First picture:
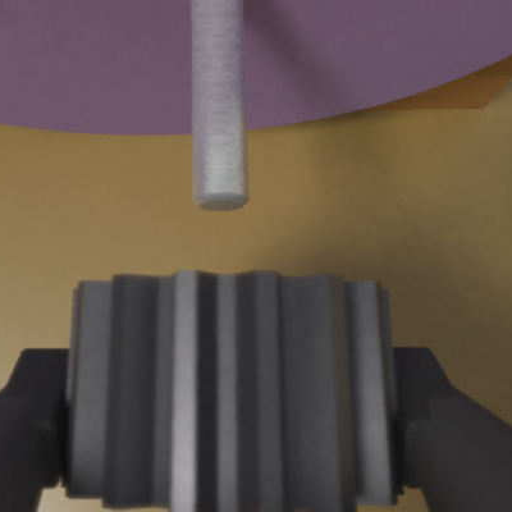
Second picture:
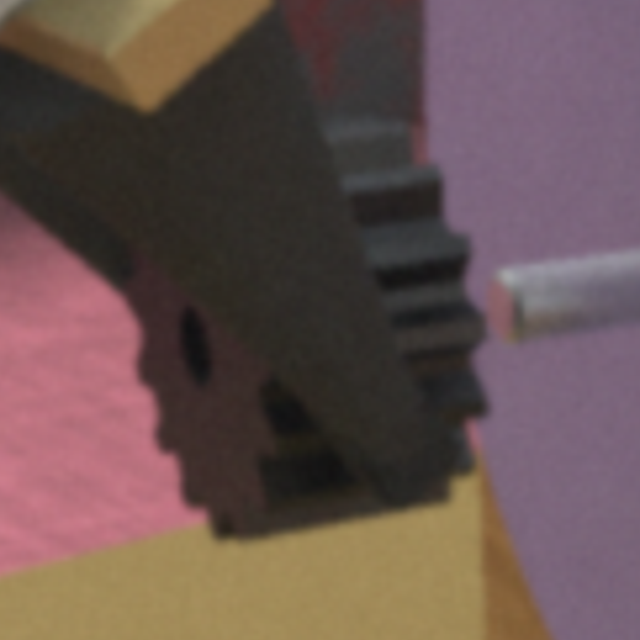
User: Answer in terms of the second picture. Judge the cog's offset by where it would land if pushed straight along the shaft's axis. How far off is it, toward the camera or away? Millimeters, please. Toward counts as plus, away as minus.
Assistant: +1.1 mm
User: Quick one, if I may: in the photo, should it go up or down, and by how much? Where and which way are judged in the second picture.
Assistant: Down, 0.9 mm
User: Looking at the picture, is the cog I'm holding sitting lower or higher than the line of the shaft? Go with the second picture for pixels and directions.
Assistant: higher
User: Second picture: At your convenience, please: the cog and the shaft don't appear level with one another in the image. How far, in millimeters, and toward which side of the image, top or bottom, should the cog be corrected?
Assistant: Toward the bottom, 0.9 mm
